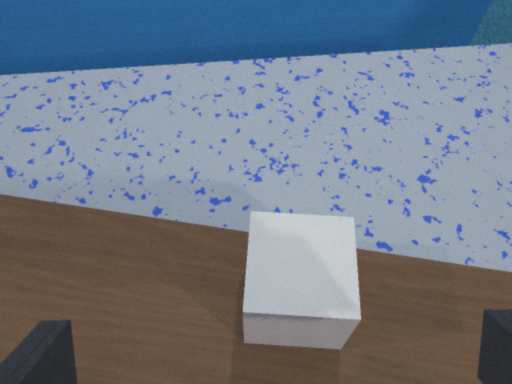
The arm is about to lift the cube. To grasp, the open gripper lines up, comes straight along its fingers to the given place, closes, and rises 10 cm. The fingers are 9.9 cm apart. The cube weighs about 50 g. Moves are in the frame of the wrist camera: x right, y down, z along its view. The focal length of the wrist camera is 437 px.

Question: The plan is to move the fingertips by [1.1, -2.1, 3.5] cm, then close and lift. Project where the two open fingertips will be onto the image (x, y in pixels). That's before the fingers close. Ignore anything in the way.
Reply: [154, 249] and [458, 243]

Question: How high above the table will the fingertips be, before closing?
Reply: 5.0 cm

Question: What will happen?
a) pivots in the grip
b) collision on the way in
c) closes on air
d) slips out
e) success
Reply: c
